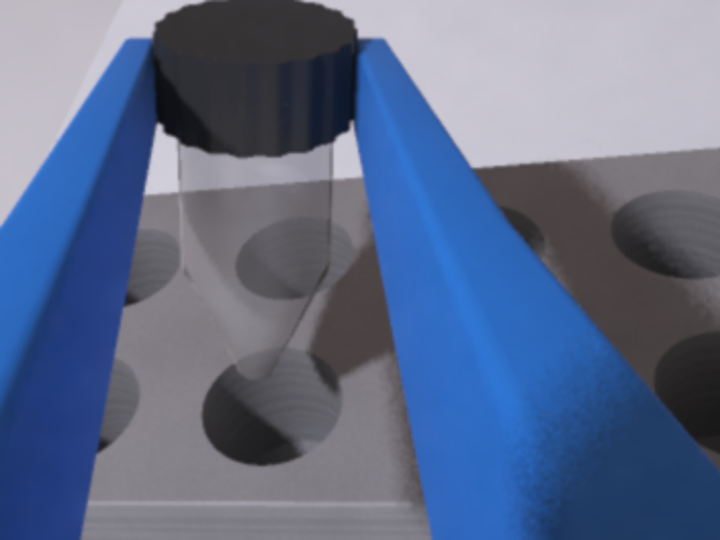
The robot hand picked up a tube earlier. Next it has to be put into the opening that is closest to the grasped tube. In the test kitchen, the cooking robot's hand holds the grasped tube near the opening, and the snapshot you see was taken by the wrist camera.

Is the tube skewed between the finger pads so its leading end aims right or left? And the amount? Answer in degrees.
0 degrees

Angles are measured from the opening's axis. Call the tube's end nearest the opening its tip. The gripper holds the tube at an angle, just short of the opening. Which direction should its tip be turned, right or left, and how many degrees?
Right, 13 degrees

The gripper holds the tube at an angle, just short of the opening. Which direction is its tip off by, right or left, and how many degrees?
Left, 13 degrees

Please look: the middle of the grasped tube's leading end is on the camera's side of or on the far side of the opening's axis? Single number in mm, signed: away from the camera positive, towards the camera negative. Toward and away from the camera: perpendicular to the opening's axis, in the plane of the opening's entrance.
-6

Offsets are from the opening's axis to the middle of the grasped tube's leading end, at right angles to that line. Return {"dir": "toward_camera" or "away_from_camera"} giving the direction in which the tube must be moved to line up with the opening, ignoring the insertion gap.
{"dir": "away_from_camera"}

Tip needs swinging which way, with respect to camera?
Away from the camera.
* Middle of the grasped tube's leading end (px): (255, 367)
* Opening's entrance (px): (271, 403)
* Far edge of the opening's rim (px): (256, 352)
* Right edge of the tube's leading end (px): (273, 365)
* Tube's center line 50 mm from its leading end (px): (255, 86)
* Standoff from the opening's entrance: 15 mm
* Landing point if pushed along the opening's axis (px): (274, 430)
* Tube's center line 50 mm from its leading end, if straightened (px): (180, 114)
